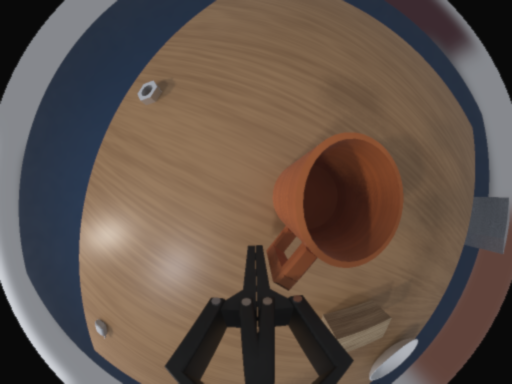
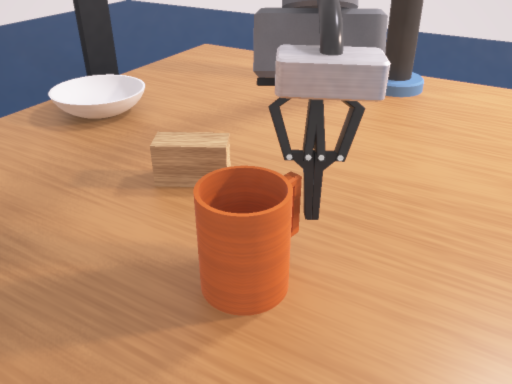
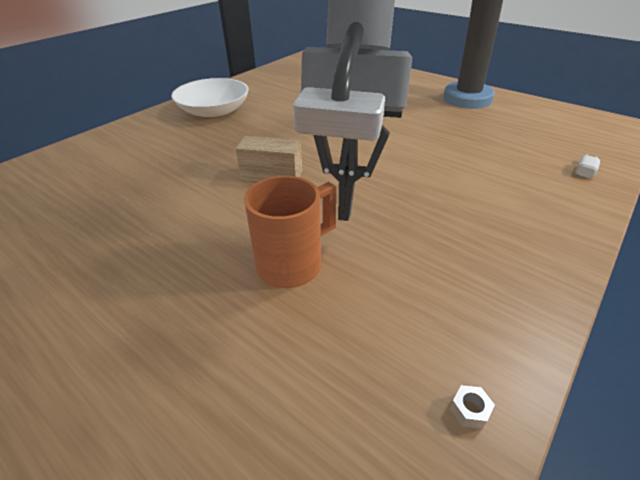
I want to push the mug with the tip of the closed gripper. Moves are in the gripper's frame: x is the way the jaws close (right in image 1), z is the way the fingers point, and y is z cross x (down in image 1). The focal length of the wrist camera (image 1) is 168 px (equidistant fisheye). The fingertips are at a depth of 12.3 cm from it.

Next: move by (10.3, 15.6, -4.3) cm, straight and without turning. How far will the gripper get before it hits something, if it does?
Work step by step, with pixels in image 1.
Path of the gripper's tip: (255, 256) to (336, 349)
Height above the table: 3.8 cm to 2.7 cm
After 0.6 cm, a finger hits the mug at (270, 270).
Answer: About 0.6 cm

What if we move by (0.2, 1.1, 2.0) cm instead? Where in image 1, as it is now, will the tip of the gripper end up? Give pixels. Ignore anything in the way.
(257, 251)
